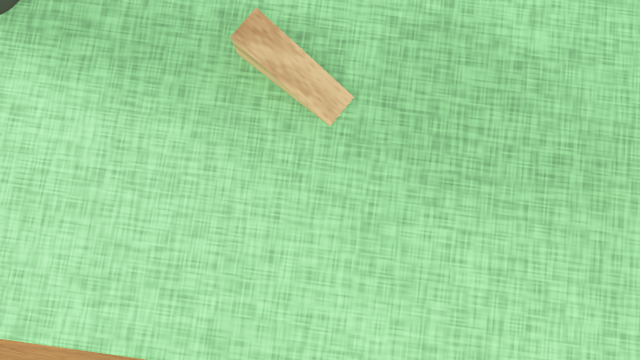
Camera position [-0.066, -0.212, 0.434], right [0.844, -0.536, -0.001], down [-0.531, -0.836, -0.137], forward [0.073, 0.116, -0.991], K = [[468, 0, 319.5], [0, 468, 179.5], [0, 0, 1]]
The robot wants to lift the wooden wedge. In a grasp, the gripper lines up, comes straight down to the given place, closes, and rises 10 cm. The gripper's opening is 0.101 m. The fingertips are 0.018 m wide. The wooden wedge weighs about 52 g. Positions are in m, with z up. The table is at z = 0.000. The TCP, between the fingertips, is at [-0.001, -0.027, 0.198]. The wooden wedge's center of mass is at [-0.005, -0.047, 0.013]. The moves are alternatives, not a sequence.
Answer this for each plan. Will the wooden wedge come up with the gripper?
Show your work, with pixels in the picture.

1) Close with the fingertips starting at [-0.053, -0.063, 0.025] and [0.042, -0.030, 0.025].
Open fingertips: [243, 97] and [312, 14]
Their height above the table: 0.025 m
Way in: clear.
The fingers overlap it by 0.004 m from their tips.
Width at the pads: 0.035 m
Once gripped, the pads press on it head-on.
Weight: about 52 g
Center of mass: [280, 60], 0.004 m horizontally from the middle of where it's gripped
The pads can hold that.
Answer: Yes.

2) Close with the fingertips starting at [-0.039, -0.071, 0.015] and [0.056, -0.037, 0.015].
Open fingertips: [262, 99] and [330, 18]
Their height above the table: 0.015 m
Way in: clear.
The fingers overlap it by 0.010 m from their tips.
Width at the pads: 0.036 m
Once gripped, the pads press on it head-on.
Weight: about 52 g
Center of mass: [280, 60], 0.011 m horizontally from the middle of where it's gripped
The pads can hold that.
Answer: Yes.

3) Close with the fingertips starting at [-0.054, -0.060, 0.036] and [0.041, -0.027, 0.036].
Open fingertips: [238, 91] and [309, 6]
Their height above the table: 0.036 m
Way in: clear.
Between the pads: nothing. They close 0.006 m short of it.
Answer: No.
